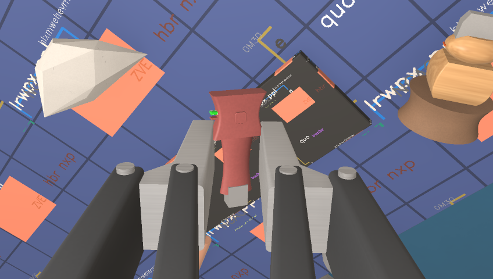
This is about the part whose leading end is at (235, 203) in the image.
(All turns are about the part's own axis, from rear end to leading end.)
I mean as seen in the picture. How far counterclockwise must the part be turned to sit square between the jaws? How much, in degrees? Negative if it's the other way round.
-20
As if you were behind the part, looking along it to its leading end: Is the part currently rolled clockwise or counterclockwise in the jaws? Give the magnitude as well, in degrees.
20° counterclockwise
